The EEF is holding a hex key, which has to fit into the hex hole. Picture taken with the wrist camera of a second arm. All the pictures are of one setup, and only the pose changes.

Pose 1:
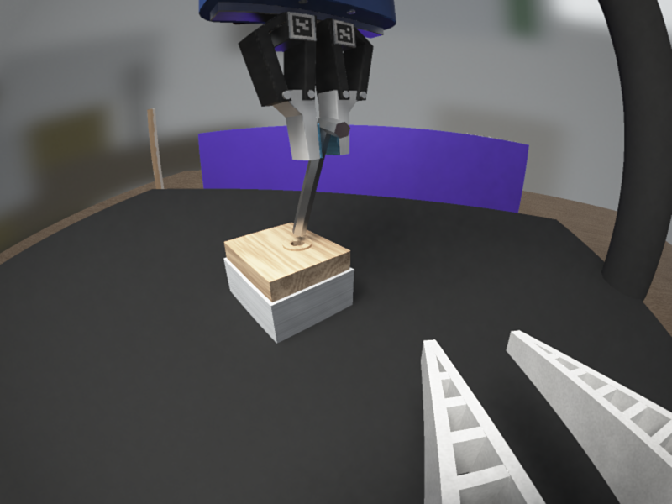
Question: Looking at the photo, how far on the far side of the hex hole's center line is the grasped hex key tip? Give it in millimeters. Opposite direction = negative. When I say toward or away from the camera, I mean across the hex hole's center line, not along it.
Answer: 5.9
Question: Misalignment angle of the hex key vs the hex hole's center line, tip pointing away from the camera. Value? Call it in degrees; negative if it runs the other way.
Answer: 3
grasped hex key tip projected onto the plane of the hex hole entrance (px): [298, 239]
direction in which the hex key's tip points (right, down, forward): [-0.26, 0.86, 0.44]

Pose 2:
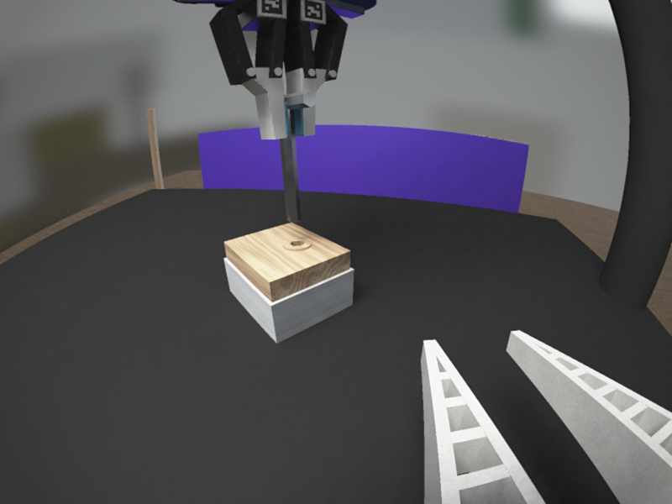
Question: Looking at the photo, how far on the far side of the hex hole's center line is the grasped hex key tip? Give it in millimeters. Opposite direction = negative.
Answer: 1.9
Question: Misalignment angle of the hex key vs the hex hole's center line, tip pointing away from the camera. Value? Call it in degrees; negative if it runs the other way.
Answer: 1
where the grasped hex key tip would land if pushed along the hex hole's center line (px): [295, 241]
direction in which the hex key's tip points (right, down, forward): [0.03, 0.89, 0.45]

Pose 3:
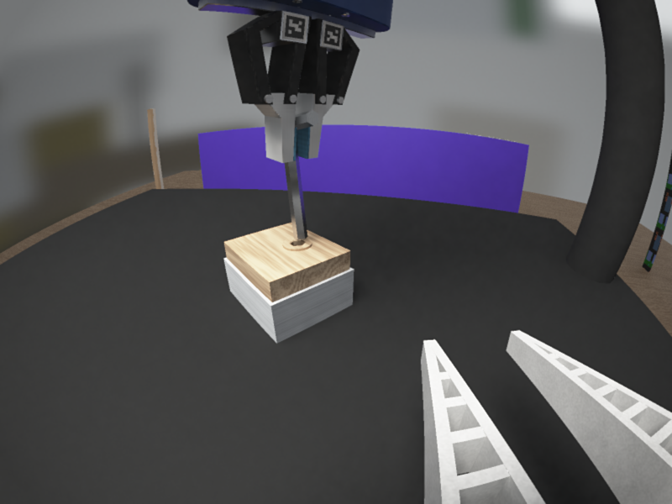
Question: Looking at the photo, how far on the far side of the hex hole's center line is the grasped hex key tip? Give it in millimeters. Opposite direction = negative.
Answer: 1.6
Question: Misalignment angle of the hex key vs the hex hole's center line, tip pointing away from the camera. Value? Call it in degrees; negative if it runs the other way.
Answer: -7
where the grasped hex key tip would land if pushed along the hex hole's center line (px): [301, 241]
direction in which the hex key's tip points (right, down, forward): [0.09, 0.94, 0.33]

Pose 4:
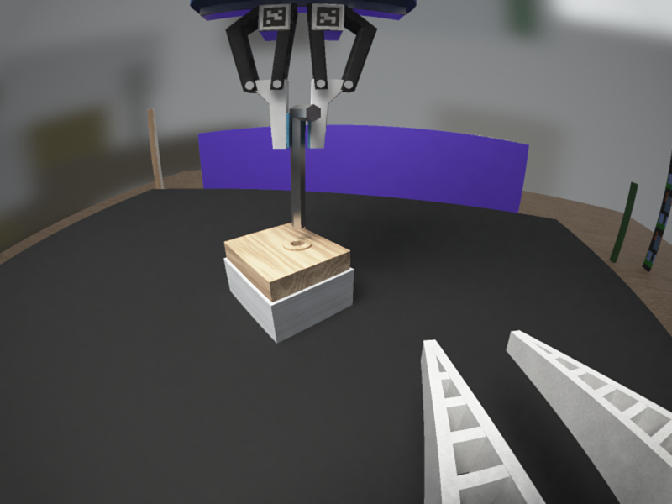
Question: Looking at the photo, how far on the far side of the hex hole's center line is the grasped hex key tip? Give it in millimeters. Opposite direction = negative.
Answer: 5.4
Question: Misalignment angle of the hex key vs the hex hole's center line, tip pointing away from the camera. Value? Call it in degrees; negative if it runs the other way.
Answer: 2
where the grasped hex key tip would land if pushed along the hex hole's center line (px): [299, 239]
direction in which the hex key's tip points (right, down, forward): [-0.03, 0.88, 0.47]

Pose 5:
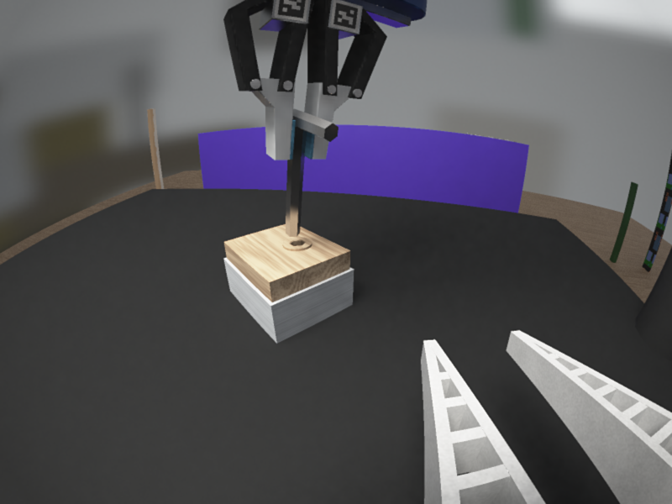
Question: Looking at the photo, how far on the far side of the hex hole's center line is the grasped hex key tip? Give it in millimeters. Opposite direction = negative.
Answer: -1.7
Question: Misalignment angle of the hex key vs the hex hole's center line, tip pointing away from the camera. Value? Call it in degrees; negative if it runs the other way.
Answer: 15
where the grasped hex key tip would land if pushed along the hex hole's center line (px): [293, 244]
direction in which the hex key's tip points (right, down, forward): [-0.12, 0.76, 0.64]

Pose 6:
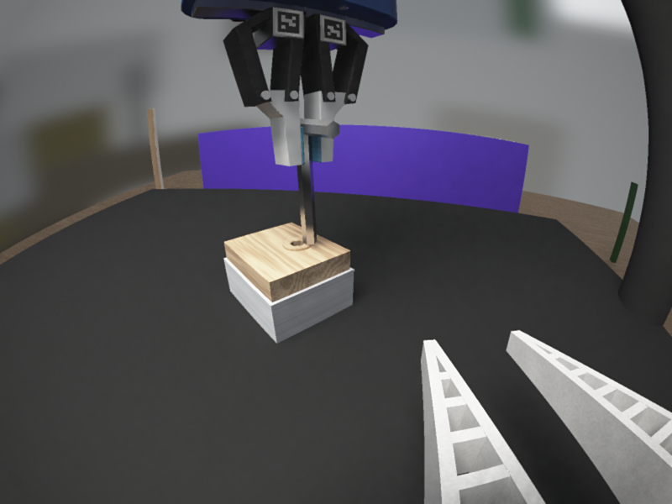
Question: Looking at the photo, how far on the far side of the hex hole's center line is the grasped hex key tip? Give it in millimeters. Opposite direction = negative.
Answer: -1.9
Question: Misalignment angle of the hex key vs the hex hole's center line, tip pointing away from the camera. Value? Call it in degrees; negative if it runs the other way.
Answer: 5
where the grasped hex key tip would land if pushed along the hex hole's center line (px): [310, 243]
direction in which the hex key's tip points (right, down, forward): [0.02, 0.85, 0.52]
